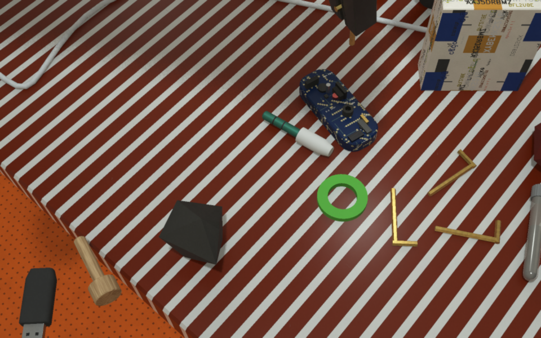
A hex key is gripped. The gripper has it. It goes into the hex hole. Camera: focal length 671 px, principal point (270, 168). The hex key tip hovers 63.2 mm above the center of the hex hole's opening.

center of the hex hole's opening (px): (348, 108)
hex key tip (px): (351, 43)
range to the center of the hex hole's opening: 45.8 cm
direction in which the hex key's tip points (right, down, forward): [0.04, 0.48, 0.88]
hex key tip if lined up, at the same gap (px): (356, 46)
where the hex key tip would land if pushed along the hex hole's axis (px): (344, 105)
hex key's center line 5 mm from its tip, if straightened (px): (352, 38)

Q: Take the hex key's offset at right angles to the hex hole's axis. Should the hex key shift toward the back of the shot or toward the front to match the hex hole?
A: Toward the front

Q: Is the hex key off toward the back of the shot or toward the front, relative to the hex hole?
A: Toward the back

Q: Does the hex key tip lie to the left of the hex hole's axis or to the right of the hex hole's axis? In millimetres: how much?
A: left, 2.9 mm

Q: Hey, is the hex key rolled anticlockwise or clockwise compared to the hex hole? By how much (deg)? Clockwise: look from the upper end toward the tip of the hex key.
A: Unclear from this view: somewhere between 9° clockwise and 45° anticlockwise. A closer look or another angle would help.
